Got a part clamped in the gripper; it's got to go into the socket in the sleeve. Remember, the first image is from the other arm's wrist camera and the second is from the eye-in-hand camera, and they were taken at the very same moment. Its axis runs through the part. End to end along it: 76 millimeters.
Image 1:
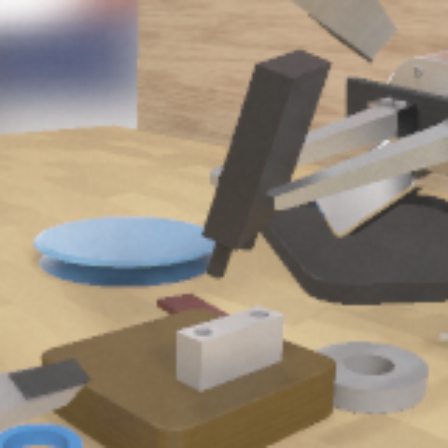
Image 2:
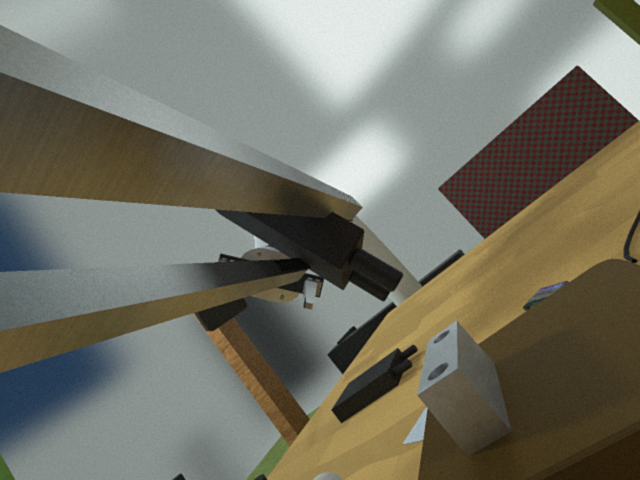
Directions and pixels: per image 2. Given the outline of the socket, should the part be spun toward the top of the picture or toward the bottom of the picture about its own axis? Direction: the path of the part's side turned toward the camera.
down
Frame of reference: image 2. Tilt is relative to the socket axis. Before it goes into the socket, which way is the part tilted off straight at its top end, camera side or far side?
Far side
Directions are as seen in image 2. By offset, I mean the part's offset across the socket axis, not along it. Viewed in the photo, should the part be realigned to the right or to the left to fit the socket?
Left
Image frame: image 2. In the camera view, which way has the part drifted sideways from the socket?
To the right
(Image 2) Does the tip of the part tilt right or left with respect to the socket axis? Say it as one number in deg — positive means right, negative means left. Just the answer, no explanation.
19
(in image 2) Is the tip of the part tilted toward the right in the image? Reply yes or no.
yes
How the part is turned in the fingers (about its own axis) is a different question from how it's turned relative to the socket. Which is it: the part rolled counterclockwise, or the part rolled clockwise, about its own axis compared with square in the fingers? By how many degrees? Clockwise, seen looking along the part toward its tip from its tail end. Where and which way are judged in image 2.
27° counterclockwise
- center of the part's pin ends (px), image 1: (230,260)
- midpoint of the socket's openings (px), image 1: (232,323)
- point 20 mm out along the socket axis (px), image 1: (233,270)
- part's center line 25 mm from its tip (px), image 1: (251,199)
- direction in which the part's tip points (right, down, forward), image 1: [-0.27, 0.87, 0.42]
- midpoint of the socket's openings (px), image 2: (439,352)
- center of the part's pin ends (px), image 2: (393,289)
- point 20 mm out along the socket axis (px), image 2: (396,301)
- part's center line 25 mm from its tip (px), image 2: (327,250)
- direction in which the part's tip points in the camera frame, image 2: [0.84, 0.50, -0.20]
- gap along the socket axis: 23.6 mm
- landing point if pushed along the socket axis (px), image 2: (443,349)
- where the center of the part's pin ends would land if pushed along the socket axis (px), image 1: (228,322)
